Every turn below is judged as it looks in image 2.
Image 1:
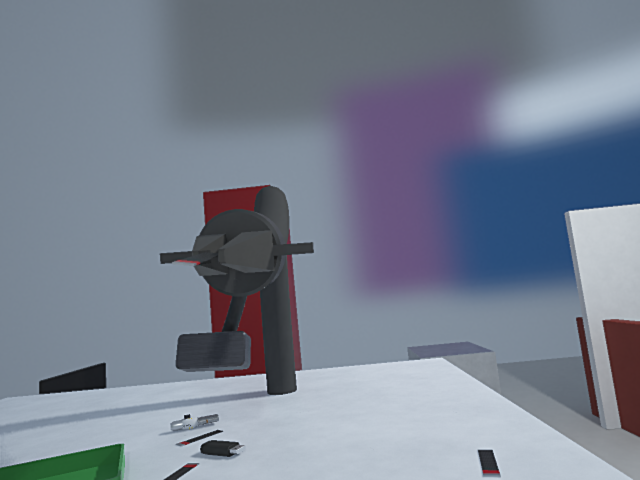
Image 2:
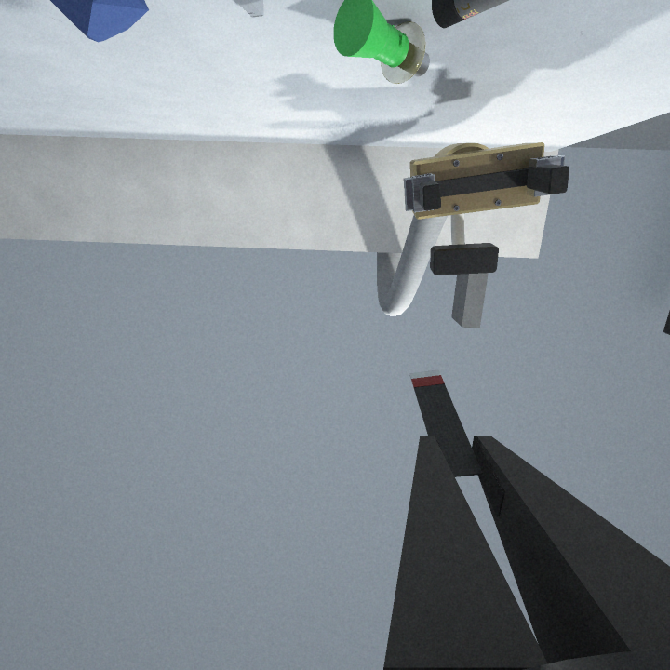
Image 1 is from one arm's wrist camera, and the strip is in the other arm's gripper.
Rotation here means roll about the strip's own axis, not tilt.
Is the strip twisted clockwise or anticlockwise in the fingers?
anticlockwise
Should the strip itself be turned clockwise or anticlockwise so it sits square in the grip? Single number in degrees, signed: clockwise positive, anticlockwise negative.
9
